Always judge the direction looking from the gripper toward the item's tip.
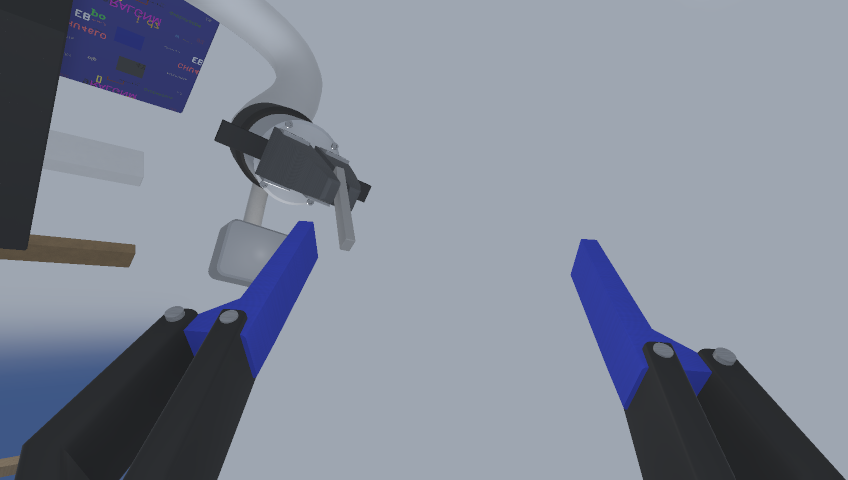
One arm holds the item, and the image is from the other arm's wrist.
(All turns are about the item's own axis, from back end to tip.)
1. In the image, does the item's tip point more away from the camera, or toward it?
toward
